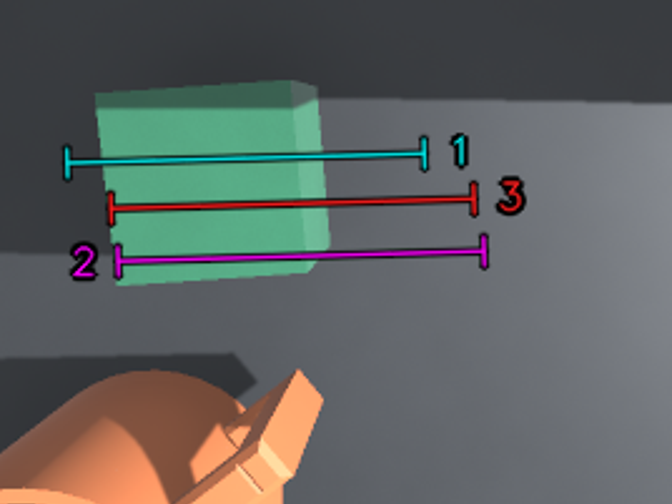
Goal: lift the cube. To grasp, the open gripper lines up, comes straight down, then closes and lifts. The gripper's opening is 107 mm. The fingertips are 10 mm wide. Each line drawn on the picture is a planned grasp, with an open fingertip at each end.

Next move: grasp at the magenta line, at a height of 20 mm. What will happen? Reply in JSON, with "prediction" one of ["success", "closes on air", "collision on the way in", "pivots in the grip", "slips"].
{"prediction": "slips"}
